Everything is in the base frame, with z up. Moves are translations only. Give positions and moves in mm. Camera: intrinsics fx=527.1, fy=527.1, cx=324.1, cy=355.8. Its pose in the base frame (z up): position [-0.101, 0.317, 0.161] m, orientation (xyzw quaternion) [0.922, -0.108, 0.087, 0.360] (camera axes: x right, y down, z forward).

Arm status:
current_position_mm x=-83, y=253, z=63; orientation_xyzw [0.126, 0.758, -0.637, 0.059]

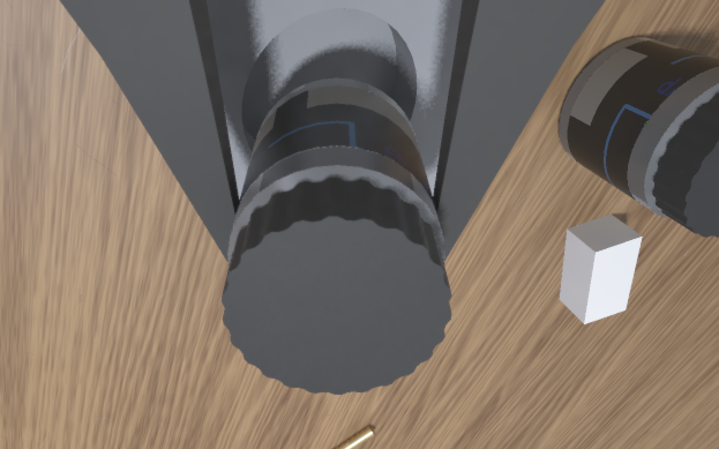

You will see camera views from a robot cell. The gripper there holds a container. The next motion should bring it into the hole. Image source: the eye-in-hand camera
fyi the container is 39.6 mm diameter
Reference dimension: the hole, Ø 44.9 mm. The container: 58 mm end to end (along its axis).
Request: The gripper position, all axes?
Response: x=-83, y=253, z=63

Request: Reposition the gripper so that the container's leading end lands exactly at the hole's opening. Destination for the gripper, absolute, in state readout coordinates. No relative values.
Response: x=-80, y=262, z=52

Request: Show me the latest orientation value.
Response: [0.126, 0.758, -0.637, 0.059]
